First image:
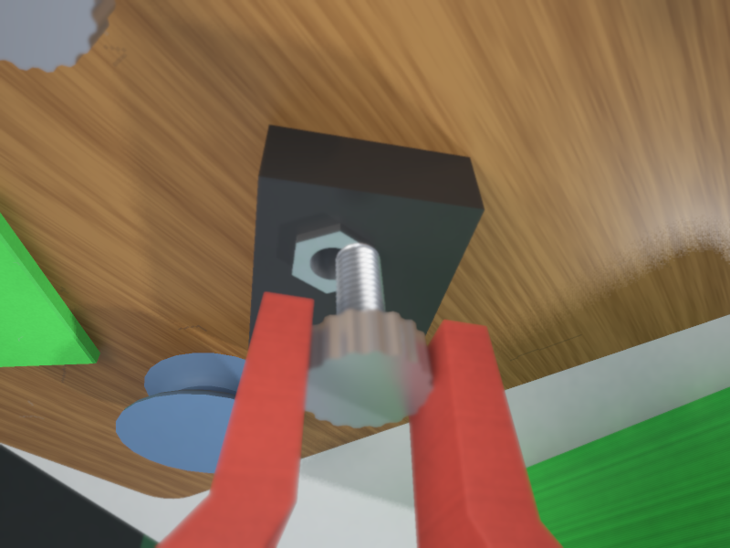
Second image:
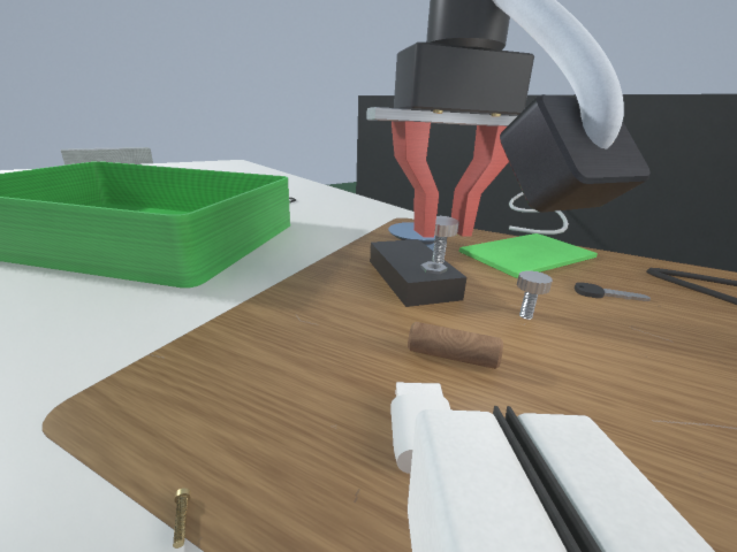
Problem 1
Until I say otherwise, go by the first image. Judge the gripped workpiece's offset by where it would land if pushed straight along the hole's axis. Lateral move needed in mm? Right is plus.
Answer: -5 mm

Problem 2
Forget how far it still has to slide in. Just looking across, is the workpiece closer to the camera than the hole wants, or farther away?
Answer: closer

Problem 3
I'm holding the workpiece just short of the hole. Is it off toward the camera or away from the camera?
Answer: It's off toward the camera.

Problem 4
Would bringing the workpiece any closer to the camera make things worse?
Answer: Yes

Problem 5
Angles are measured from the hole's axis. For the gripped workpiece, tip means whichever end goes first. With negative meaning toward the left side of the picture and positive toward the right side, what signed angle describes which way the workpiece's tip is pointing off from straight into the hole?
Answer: -2°

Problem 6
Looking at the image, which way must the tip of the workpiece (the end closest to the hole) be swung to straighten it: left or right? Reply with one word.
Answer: right

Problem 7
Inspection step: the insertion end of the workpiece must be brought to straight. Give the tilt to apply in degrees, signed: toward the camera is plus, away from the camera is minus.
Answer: 3°

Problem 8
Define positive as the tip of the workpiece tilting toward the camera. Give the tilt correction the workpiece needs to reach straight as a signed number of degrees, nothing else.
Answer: 3

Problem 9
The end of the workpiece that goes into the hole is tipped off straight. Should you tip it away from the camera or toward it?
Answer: toward
